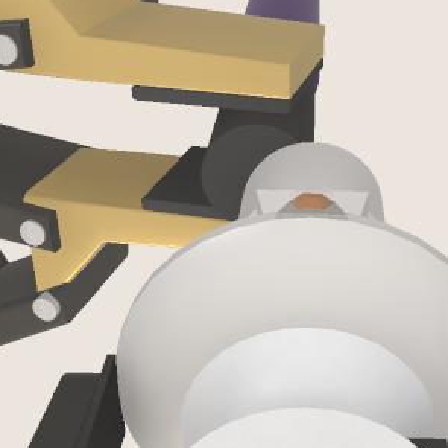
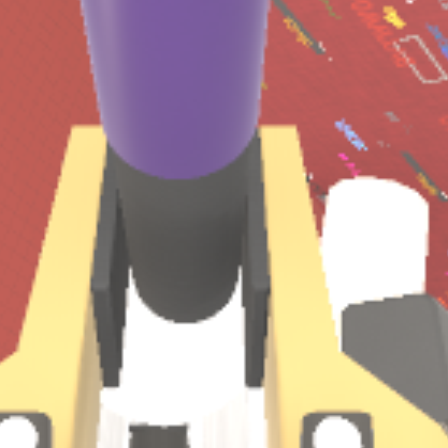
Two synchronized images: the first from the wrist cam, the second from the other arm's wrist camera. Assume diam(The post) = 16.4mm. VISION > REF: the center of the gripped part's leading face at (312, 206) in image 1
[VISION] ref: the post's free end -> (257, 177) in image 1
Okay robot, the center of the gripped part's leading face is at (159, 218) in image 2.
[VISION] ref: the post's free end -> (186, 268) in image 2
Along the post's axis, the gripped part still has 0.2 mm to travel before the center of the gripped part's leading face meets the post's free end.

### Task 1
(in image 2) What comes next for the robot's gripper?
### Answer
Move the gripped part 4 mm to the right and 8 mm nearer to the camera. Then slide it straight on.
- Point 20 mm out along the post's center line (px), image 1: (247, 244)
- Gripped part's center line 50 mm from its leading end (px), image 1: (307, 435)
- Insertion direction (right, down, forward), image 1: [0.03, -0.49, 0.87]
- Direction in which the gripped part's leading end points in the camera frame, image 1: [0.03, -0.49, 0.87]
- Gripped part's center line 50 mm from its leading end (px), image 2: (168, 323)
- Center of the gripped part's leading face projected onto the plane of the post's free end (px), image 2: (159, 218)
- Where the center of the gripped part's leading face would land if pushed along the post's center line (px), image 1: (312, 206)

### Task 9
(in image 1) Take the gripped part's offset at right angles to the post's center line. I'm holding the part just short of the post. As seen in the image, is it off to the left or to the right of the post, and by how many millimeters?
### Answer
To the right, 8 mm

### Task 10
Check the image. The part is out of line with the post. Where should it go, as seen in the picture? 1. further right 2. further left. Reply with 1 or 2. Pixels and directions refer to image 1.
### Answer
2
